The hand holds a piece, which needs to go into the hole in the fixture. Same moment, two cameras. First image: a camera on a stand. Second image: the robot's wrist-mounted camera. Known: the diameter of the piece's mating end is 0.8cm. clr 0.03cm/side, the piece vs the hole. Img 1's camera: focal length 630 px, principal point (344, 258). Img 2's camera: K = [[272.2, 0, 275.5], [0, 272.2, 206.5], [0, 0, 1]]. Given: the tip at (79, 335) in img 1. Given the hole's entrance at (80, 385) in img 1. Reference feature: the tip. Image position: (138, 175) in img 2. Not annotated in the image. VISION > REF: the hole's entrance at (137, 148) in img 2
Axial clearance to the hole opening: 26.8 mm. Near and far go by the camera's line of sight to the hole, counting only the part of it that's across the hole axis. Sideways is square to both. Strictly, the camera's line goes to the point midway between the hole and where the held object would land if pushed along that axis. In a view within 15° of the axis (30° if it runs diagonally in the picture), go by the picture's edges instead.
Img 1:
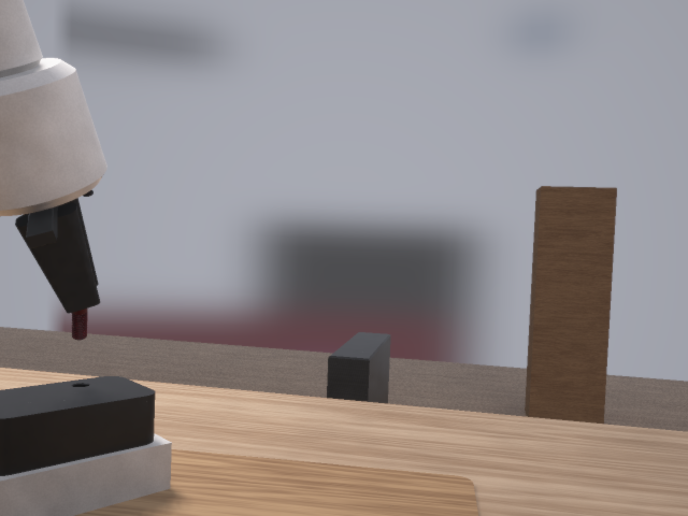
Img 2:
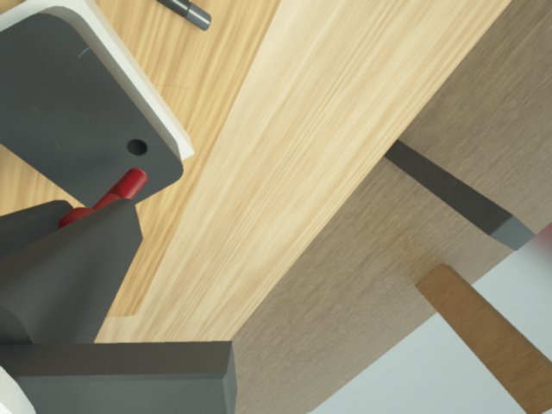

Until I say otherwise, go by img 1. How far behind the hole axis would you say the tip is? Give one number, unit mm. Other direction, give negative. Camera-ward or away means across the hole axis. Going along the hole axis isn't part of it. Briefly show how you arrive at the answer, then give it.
Img 1: tip at (79, 335), hole at (80, 385)
Img 2: tip at (138, 175), hole at (137, 148)
Let g be the gap along the axis, d the offset away from img 1's camera, and s the offset to the right in img 1
s ≈ -1.3 mm
In img 1 it looks 26.3 mm out along the axis: 0.97 g + 0.23 d = 26.3
In img 2 it looks 0.4 mm across the axis (right is positive): 0.96 d + 0.28 s = 0.4
Solving: g = 26.9 mm, d = 0.8 mm
Final answer: 0.8
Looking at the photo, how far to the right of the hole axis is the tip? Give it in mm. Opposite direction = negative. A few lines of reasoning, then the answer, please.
Tip at (79, 335), hole at (80, 385)
Gap along the axis ≈ 26.8 mm
Pushed straight in, it lands at (78, 384)
Its miss has a component of 2.7 px to the left
Scale that way ≈ 1.99 px/mm
Offset = 2.7 / 1.99 = 1.4 mm
Final answer: -1.4
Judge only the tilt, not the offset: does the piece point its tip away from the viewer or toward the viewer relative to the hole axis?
away
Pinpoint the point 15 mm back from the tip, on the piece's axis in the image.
(79, 313)
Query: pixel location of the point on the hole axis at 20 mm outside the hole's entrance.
(81, 348)
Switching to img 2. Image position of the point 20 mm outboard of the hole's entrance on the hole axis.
(137, 169)
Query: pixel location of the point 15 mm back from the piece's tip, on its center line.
(117, 198)
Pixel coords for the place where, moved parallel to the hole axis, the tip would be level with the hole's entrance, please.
(138, 145)
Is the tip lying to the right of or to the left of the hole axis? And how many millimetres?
right, 0.4 mm
